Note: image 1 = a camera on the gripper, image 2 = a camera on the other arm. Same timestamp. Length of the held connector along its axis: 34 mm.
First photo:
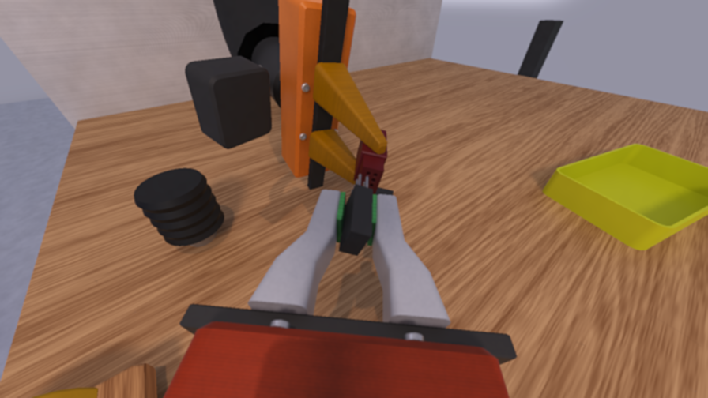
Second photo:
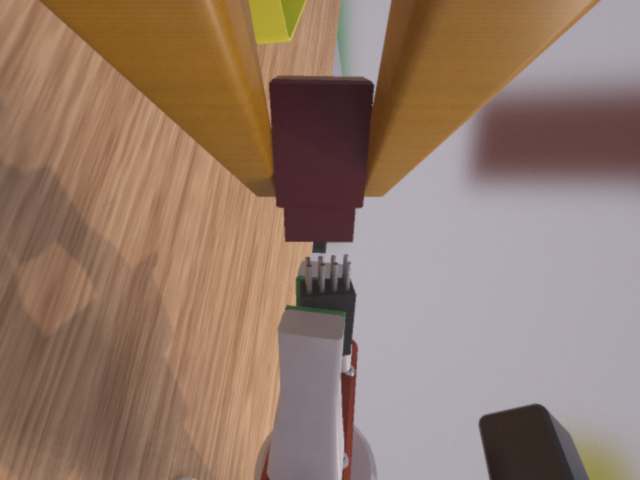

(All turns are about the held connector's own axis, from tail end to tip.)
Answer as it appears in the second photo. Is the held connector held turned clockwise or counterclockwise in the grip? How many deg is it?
17° counterclockwise

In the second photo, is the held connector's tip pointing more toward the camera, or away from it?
toward

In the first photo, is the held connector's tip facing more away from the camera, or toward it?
away
